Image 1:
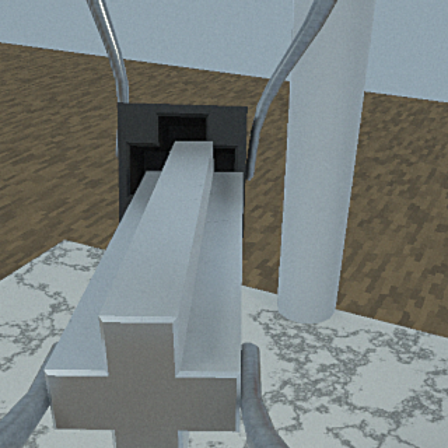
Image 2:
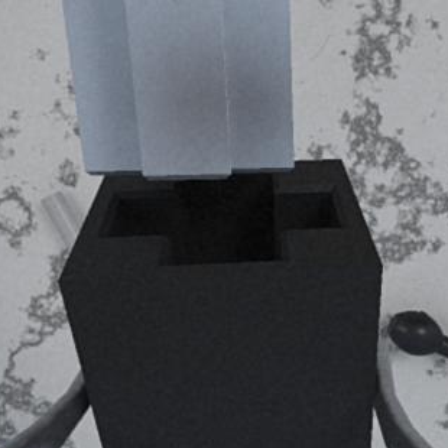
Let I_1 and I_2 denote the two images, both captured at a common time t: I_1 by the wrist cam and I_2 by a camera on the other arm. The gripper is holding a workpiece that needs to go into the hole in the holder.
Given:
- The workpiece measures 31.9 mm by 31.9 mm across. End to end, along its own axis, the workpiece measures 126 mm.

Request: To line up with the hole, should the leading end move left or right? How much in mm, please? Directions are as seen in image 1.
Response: left, 4.7 mm

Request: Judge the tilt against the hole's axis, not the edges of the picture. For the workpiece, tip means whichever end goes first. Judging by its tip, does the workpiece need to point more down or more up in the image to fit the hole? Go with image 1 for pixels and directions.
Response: down

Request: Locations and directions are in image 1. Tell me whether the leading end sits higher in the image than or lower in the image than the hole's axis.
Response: lower

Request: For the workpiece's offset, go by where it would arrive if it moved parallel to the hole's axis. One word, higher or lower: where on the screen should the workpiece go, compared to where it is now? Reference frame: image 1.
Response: higher

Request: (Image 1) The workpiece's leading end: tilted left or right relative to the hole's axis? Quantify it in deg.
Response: right, 1.1°

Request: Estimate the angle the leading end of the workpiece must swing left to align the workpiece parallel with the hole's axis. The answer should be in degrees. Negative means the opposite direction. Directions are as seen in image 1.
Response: +1.1

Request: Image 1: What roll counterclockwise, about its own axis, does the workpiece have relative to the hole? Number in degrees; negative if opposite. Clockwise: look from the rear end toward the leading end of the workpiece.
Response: +1.1

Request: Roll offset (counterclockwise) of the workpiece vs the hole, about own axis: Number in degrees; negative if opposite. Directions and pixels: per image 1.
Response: +1.1

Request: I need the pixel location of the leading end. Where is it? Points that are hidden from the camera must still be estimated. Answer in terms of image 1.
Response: (195, 189)

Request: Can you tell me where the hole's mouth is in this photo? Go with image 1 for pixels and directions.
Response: (182, 171)

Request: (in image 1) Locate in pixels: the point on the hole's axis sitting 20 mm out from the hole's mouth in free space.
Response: (177, 170)

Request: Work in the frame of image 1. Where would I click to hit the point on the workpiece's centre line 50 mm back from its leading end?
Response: (182, 241)

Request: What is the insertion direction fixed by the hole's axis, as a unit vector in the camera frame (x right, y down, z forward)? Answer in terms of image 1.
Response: [-0.01, -0.25, 0.97]

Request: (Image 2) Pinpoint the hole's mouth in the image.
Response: (226, 208)

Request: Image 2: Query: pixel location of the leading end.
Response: (194, 170)

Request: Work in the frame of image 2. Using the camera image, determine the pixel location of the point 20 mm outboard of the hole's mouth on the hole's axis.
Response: (214, 77)

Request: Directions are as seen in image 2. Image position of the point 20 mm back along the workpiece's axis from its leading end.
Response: (183, 35)

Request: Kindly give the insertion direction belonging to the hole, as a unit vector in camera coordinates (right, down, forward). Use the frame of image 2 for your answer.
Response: [-0.01, 0.81, 0.59]

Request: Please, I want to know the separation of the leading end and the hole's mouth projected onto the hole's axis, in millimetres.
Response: 4.3 mm

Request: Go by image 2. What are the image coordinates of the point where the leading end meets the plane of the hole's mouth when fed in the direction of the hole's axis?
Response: (197, 196)

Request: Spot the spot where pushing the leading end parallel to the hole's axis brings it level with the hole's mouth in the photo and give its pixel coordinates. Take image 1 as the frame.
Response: (196, 189)

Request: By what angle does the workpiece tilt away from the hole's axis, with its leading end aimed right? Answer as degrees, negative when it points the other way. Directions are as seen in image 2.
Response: -1.8
